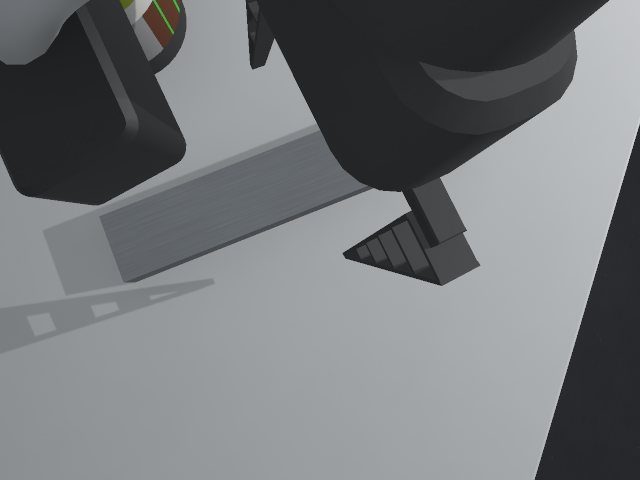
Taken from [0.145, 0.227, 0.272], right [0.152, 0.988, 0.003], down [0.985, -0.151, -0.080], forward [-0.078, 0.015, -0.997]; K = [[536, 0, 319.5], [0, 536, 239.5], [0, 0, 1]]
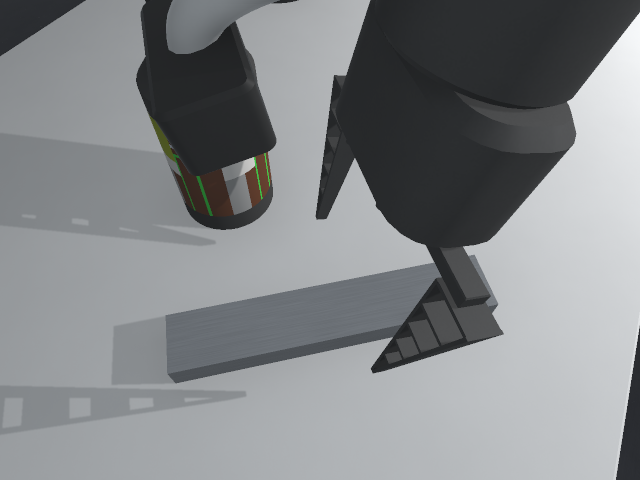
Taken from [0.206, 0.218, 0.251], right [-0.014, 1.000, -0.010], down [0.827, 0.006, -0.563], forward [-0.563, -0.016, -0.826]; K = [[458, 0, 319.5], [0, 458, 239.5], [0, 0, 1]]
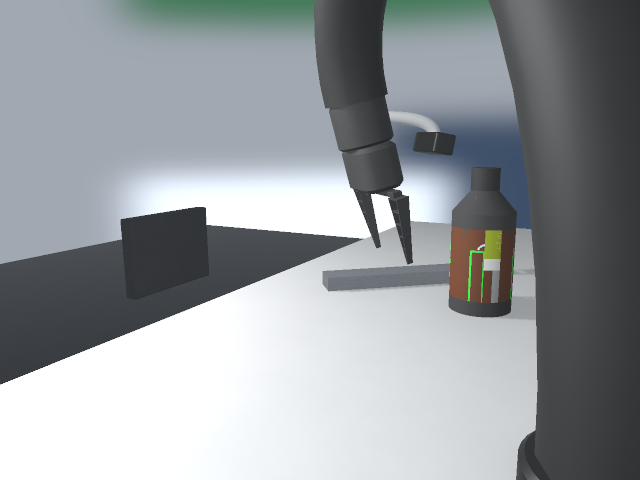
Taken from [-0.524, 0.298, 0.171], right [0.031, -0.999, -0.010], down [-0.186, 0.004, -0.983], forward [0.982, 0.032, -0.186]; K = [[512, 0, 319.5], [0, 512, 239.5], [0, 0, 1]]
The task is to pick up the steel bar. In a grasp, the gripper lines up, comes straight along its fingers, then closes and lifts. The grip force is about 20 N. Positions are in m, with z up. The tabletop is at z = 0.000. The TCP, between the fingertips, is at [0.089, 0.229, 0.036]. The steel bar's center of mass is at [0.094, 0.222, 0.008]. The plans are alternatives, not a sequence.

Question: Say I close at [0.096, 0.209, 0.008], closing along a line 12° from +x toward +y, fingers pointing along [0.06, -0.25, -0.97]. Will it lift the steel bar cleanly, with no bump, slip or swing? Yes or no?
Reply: Yes

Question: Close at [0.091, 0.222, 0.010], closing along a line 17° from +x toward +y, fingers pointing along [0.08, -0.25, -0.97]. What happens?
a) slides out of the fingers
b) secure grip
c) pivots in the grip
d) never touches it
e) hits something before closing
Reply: b

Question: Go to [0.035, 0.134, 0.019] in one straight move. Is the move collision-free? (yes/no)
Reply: no

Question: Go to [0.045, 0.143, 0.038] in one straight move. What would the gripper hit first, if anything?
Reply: The bottle

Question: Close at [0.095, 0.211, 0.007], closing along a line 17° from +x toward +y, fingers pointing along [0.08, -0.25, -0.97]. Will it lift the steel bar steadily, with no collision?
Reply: Yes.

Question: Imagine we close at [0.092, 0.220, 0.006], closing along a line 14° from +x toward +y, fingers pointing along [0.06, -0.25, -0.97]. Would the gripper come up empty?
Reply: No
